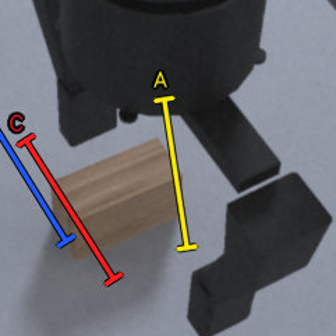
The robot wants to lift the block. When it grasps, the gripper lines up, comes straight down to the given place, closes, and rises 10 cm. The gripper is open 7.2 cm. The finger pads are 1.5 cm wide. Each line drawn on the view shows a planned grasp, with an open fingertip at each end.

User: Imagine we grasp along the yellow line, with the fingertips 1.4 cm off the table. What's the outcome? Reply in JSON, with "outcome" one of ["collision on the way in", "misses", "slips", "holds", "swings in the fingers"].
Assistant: {"outcome": "slips"}
